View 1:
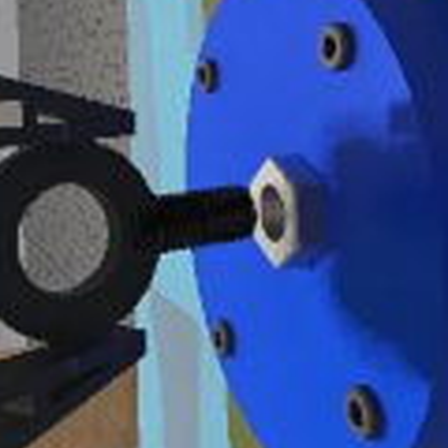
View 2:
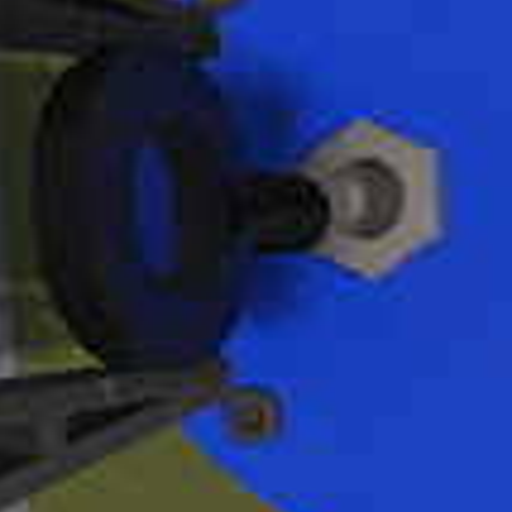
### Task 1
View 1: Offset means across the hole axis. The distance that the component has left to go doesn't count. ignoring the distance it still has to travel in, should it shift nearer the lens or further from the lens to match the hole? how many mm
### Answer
further from the lens, 5.4 mm

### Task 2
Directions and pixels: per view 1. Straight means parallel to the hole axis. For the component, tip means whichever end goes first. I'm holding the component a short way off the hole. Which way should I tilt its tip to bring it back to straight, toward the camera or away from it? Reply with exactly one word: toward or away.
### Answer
toward

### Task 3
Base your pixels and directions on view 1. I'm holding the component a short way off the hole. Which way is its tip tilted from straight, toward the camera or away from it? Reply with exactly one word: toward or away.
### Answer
away

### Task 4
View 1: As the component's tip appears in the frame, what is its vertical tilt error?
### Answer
Tip tilted up
